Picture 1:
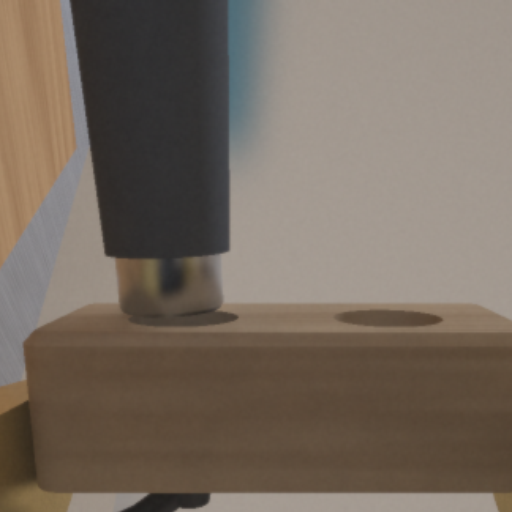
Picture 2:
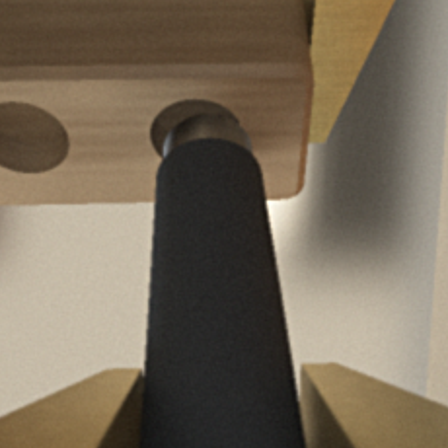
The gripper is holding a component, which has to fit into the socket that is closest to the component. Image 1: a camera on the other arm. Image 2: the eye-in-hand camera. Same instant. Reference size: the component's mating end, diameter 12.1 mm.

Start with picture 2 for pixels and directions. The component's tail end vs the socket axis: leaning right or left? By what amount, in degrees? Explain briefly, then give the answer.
Tip at (207, 148)
30 mm back along its center line: (216, 319)
If it were straight, that would be at (211, 326)
The difference has a component of 4.8 px right
At about 8.58 px/mm, that's 4.8 / 8.58 = 0.6 mm
Its tail end leans asin(0.6 / 30) = 1° that way, so its tip points left
Answer: 1 degree right

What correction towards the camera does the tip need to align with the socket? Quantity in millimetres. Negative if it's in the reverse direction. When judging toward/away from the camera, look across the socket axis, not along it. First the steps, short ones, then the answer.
Picture 2: tip at (207, 148), socket at (196, 136)
Picture 1: tip at (172, 307), socket at (184, 317)
Let g be the gap along the axis, d the offset away from picture 2's camera, and s the offset to the right in picture 2
s ≈ 1.6 mm
In picture 2 it looks 1.5 mm out along the axis: 0.66 g + 0.75 d - 0.01 s = 1.5
In picture 1 it looks 1.2 mm out along the axis: 0.99 g + 0.15 d + 0.03 s = 1.2
Solving: g = 1.0 mm, d = 1.2 mm
Answer: 1.2

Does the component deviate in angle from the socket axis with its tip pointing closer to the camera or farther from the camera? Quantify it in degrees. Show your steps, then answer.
Tip at (207, 148)
30 mm back along its center line: (216, 319)
If it were straight, that would be at (211, 326)
The difference has a component of 6.7 px closer to the camera
At about 4.95 px/mm, that's 6.7 / 4.95 = 1.4 mm
Its tail end leans asin(1.4 / 30) = 3° that way, so its tip points farther from the camera
Answer: 3 degrees farther

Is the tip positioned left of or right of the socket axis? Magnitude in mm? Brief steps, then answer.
Tip at (207, 148), socket at (196, 136)
Gap along the axis ≈ 1.0 mm
Pushed straight in, it lands at (207, 142)
Its miss has a component of 11.4 px right
Scale that way ≈ 7.25 px/mm
Offset = 11.4 / 7.25 = 1.6 mm
Answer: 1.6 mm right
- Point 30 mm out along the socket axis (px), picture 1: (173, 34)
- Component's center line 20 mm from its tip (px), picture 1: (159, 126)
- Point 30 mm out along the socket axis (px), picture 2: (198, 313)
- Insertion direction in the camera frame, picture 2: [-0.05, -0.84, 0.55]
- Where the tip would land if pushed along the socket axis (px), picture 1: (172, 316)
